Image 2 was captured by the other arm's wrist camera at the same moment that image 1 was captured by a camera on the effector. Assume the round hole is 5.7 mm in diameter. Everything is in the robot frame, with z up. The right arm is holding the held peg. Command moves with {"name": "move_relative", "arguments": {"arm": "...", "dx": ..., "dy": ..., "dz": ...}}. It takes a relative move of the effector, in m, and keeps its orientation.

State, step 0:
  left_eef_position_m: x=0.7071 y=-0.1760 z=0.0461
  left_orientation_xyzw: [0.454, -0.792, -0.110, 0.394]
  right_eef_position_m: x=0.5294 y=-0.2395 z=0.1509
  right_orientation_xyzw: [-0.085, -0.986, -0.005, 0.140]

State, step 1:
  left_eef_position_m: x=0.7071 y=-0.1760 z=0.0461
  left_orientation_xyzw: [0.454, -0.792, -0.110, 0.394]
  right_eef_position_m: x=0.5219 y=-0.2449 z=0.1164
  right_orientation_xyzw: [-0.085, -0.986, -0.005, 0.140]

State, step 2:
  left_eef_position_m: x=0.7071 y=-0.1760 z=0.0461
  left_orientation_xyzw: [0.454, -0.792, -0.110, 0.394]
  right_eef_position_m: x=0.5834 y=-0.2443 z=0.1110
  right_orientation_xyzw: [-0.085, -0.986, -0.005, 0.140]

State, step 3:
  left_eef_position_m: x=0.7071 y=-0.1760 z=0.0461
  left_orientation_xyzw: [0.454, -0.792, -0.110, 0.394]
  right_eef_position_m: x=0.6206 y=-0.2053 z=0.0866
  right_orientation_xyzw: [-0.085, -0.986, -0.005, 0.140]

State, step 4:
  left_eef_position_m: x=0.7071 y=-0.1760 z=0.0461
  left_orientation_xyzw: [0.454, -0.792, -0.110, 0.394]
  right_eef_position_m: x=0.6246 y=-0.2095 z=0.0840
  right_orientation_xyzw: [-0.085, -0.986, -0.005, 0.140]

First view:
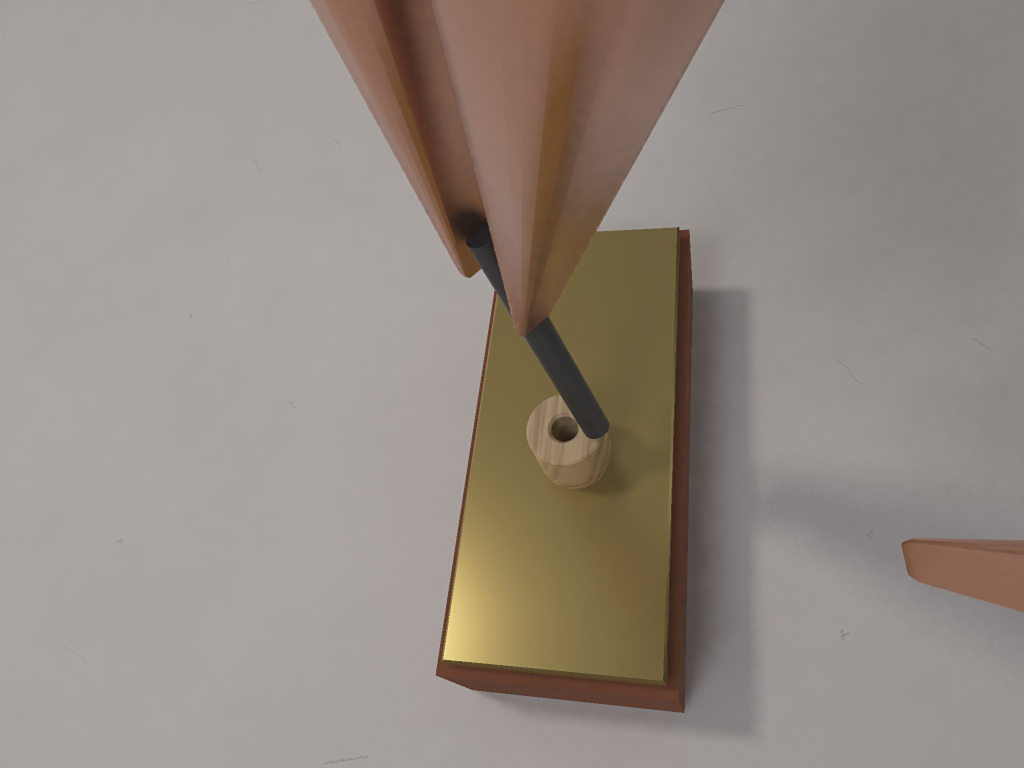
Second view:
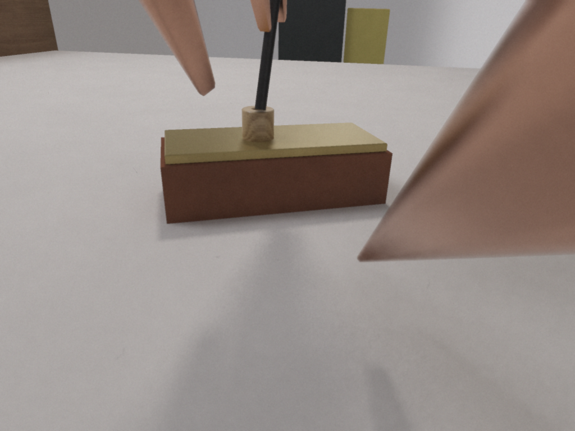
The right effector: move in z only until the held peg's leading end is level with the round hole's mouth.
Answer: {"name": "move_relative", "arguments": {"arm": "right", "dx": 0.0000, "dy": 0.0000, "dz": -0.0009}}

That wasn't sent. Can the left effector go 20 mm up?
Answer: {"name": "move_relative", "arguments": {"arm": "left", "dx": 0.0000, "dy": 0.0000, "dz": 0.0200}}

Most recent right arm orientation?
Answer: [-0.085, -0.986, -0.005, 0.140]

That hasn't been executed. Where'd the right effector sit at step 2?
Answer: x=0.5834 y=-0.2443 z=0.1110
